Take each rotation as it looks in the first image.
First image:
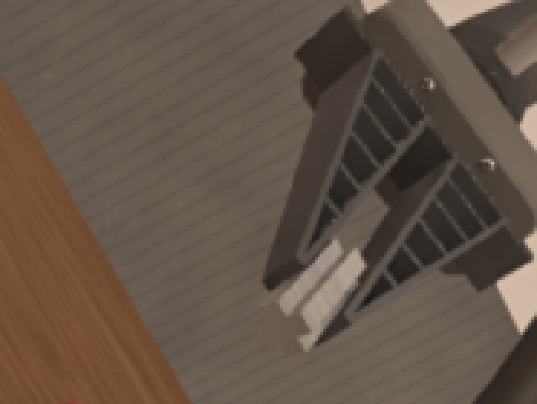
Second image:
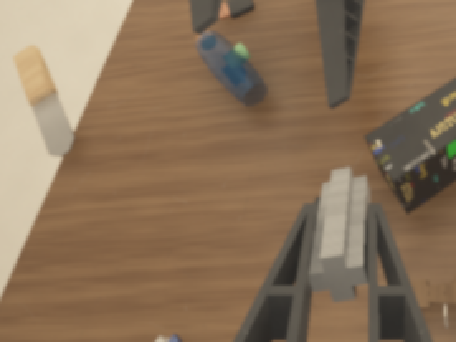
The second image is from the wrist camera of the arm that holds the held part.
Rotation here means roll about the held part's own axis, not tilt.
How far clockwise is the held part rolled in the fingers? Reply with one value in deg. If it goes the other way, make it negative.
13

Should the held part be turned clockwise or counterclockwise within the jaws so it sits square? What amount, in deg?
13° counterclockwise
